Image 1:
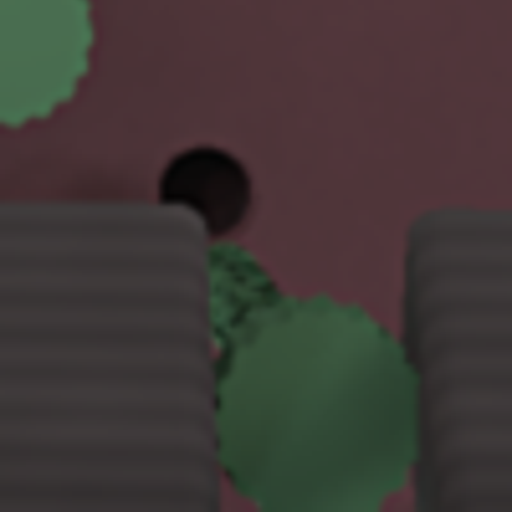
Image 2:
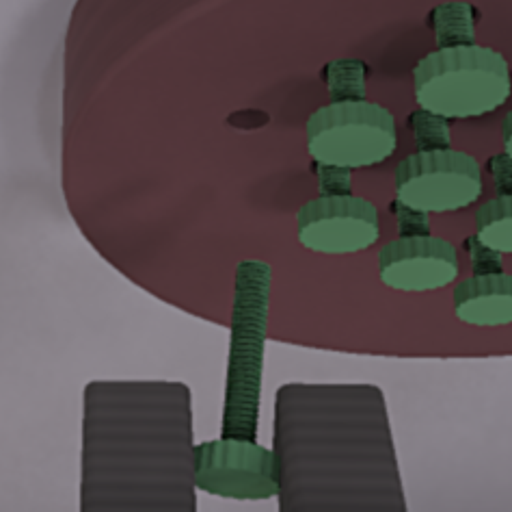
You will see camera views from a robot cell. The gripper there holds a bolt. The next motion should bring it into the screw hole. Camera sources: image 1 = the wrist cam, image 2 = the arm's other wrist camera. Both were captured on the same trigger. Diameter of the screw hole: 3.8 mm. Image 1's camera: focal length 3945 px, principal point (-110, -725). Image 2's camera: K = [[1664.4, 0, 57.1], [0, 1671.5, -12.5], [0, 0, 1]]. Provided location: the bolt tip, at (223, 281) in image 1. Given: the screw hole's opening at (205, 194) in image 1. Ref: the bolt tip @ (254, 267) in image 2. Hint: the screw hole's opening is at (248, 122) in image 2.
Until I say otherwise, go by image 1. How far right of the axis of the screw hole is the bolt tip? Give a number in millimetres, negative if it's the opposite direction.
0

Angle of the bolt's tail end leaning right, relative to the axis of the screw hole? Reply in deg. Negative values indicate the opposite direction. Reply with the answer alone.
7

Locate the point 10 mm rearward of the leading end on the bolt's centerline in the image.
(271, 350)

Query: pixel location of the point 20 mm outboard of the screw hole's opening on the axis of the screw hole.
(228, 317)

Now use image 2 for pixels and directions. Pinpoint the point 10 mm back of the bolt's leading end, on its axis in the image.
(244, 378)

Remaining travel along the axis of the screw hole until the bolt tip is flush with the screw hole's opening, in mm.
14 mm

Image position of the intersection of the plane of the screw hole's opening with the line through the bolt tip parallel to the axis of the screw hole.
(247, 121)

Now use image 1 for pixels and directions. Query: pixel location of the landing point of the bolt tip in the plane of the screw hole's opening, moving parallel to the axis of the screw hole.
(207, 196)
